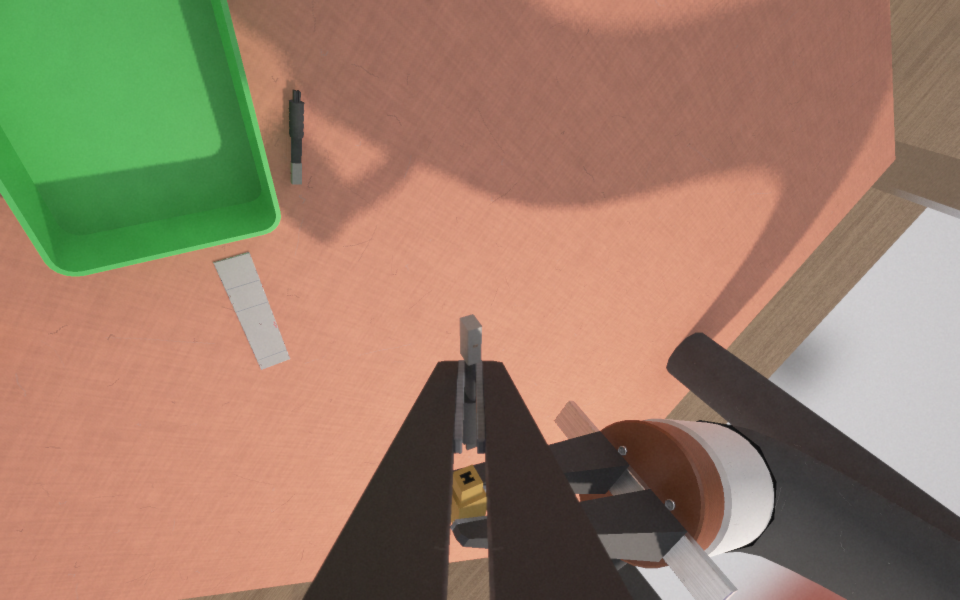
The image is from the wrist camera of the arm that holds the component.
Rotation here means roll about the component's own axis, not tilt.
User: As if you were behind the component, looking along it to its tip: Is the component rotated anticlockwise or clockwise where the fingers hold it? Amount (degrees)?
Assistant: anticlockwise, 25.2°

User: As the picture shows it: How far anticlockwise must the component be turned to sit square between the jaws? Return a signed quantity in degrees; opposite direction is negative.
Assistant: -25.2
